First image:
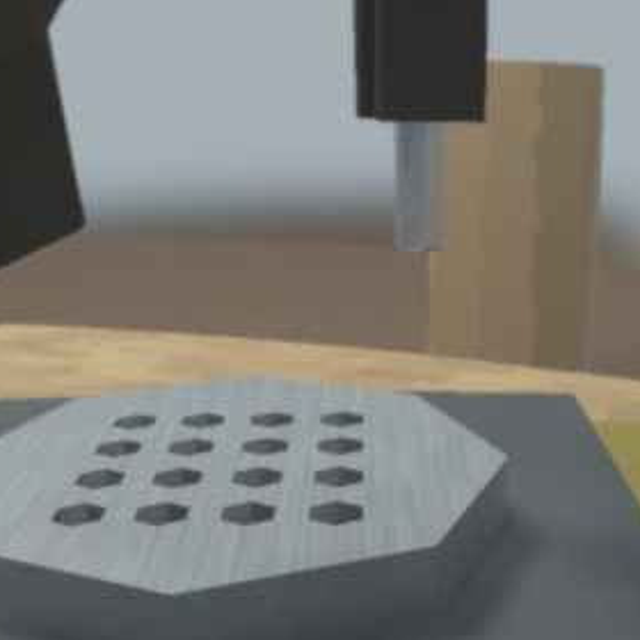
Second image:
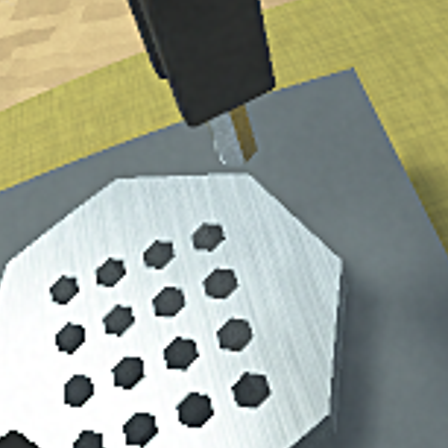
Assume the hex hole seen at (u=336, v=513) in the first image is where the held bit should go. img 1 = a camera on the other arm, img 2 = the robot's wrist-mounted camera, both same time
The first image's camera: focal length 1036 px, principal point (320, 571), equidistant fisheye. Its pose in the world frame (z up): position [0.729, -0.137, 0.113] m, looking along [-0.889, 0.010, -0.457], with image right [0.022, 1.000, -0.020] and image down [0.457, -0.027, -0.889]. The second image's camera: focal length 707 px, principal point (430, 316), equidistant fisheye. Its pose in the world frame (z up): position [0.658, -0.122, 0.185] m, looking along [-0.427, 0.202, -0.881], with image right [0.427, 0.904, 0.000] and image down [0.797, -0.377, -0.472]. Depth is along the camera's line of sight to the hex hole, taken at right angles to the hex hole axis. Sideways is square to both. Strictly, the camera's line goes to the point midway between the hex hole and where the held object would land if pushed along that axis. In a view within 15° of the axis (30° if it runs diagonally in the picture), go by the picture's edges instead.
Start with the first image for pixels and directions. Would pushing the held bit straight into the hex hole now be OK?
No. Twist the held bit 11.9° clockwise, as seen from its rear end. Move the held bit 12.6 mm left and 33.4 mm towards the camera. Then push it straight in.
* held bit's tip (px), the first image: (419, 248)
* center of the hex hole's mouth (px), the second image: (250, 390)
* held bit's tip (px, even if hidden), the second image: (237, 153)
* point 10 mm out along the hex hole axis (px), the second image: (239, 370)
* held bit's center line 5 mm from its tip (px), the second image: (231, 135)
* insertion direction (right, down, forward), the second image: [0.00, 0.47, 0.88]
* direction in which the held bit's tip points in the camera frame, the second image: [0.00, 0.47, 0.88]
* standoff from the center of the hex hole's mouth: 32.4 mm
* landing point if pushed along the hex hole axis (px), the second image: (268, 245)
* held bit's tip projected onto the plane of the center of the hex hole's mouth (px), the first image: (417, 434)
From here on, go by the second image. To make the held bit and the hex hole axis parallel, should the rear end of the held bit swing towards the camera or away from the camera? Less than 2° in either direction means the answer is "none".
none
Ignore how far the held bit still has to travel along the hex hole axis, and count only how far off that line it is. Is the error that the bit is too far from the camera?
Yes
